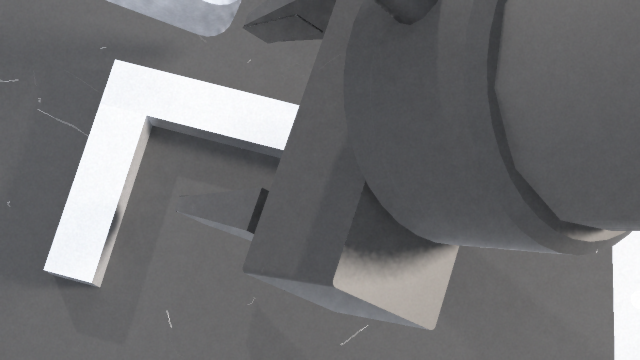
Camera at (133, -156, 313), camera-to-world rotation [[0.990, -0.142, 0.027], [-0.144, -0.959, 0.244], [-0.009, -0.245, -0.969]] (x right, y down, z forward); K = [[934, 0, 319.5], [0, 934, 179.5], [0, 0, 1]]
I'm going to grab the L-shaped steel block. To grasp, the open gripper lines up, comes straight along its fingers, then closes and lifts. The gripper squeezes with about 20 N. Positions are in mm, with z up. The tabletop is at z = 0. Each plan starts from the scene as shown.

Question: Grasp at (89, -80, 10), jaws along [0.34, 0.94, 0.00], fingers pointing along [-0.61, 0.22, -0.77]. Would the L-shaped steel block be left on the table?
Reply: Yes

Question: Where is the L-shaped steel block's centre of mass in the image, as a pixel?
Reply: (179, 148)

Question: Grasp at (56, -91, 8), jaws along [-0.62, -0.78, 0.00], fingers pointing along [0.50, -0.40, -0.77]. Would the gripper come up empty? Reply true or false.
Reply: true

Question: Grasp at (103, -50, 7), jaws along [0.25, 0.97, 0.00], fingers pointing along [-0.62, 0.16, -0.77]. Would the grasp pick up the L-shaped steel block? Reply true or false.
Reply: true

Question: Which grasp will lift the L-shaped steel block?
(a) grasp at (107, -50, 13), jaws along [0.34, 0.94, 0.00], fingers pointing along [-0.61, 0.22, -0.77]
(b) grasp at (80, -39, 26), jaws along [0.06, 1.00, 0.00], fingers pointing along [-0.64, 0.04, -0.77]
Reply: (a)

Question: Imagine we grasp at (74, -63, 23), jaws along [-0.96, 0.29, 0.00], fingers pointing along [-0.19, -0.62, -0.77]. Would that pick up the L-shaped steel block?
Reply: No
